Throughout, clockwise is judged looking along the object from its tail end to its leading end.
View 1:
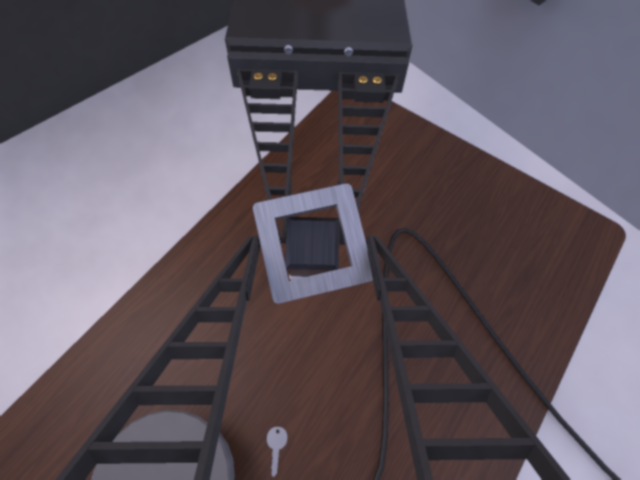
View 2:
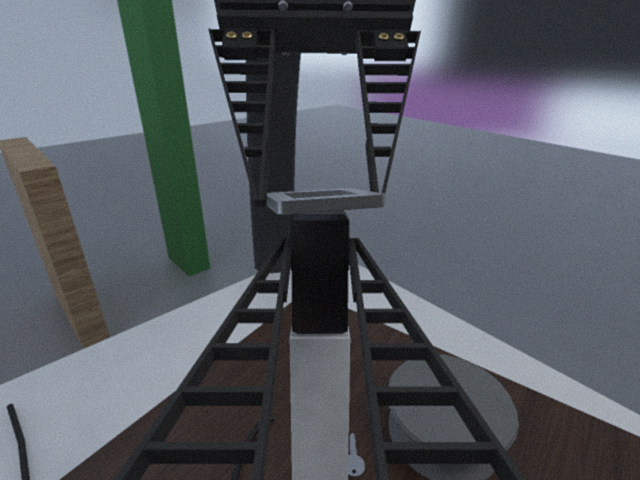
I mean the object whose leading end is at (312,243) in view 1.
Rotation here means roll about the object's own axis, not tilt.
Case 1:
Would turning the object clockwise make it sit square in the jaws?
yes
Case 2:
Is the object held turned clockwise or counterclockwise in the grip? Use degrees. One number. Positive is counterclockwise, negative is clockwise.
13
